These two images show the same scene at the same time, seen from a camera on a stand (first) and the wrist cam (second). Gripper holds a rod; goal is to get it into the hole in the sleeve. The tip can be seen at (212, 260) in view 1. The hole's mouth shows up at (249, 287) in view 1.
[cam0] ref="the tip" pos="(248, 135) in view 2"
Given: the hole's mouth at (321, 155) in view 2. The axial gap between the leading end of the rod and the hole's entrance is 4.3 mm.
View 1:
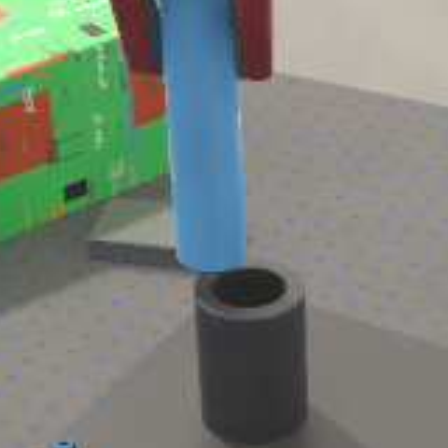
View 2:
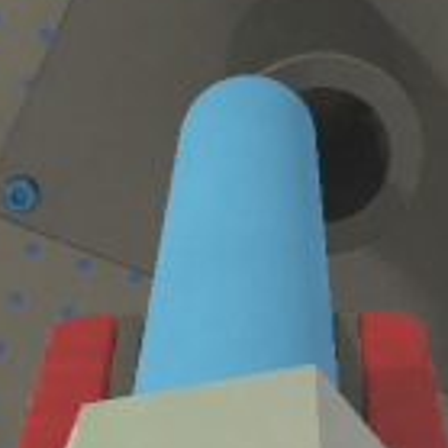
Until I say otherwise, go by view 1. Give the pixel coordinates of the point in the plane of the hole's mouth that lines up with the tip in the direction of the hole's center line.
(213, 275)
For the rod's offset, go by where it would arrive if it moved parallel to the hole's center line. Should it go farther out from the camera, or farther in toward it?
Farther in toward the camera, 6 mm.
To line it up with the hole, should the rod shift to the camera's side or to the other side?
the camera's side
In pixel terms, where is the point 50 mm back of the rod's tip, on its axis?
(201, 74)
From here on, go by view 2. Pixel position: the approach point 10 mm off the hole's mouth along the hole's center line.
(324, 186)
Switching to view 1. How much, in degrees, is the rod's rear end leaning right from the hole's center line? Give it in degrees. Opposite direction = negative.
0
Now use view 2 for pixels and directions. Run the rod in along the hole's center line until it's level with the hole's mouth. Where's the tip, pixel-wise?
(248, 123)
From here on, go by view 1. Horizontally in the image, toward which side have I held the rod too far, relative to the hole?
The left.
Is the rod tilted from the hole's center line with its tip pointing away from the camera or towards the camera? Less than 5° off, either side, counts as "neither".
neither
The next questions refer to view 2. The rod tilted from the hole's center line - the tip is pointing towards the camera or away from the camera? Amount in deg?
0°
